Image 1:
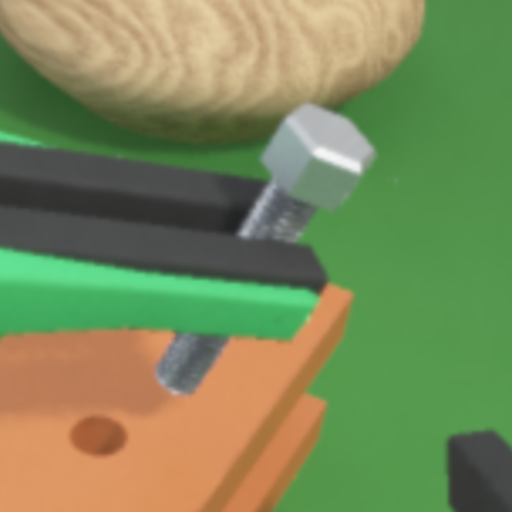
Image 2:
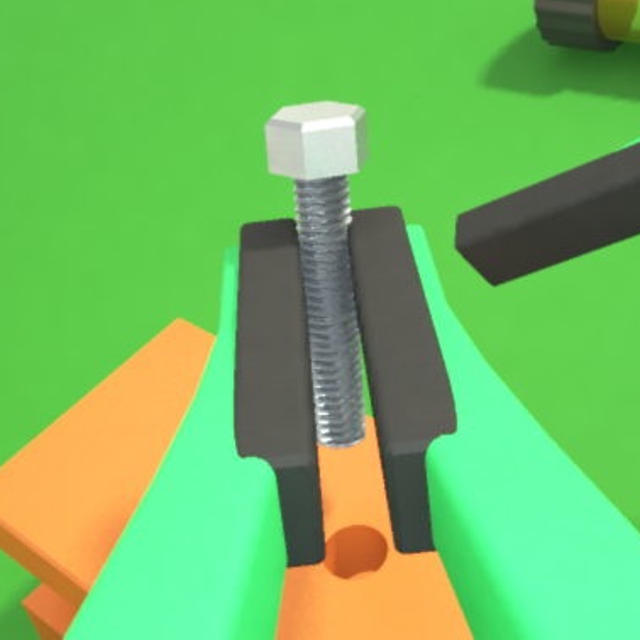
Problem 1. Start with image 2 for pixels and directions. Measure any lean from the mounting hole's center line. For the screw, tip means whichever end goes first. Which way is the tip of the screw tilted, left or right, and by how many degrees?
Left, 9 degrees
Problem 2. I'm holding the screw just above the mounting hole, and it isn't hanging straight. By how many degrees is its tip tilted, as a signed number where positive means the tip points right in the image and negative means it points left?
-9°
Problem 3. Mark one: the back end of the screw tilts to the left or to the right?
right
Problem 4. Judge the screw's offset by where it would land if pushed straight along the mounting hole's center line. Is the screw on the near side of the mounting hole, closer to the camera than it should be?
No
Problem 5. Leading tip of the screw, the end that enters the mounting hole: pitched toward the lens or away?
Toward the lens
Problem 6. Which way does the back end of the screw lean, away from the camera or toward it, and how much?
Away from the camera, 18 degrees.
